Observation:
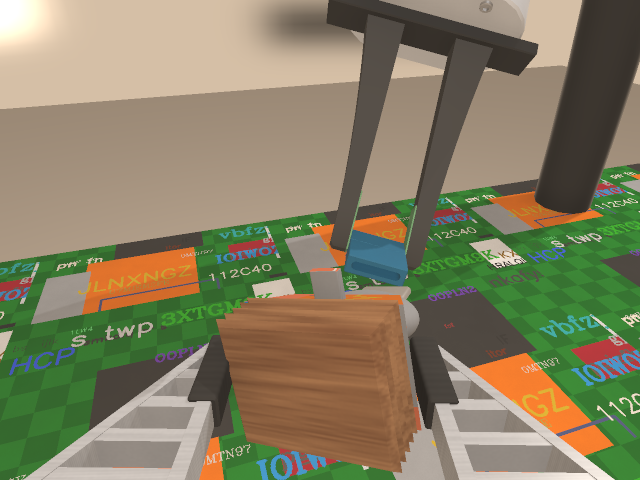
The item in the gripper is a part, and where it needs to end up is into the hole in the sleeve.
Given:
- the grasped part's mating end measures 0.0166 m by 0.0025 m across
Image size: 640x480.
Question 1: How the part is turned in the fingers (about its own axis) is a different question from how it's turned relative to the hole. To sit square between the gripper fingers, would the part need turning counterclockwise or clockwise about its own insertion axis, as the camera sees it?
Clockwise
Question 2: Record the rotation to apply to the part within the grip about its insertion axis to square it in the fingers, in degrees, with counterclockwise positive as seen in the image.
-12°
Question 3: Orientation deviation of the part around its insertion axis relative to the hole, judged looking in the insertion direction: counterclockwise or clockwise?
counterclockwise
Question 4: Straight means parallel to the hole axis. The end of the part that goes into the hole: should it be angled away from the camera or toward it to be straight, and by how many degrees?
Toward the camera, 6°
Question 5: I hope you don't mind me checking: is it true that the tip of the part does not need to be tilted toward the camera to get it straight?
No
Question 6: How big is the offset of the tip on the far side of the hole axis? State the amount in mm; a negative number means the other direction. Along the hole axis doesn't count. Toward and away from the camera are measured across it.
3.3
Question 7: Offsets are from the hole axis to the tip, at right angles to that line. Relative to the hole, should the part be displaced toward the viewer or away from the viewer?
Toward the viewer
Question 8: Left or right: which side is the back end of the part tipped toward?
Left
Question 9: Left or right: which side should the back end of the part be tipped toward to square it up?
Right
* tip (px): [387, 289]
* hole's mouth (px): [375, 271]
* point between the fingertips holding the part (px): [323, 348]
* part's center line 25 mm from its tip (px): [359, 323]
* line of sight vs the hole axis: 27°
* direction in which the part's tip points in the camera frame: [0.44, -0.29, 0.85]
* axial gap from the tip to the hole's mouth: 7.2 mm
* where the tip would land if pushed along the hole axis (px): [386, 279]
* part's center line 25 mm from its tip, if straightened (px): [389, 333]
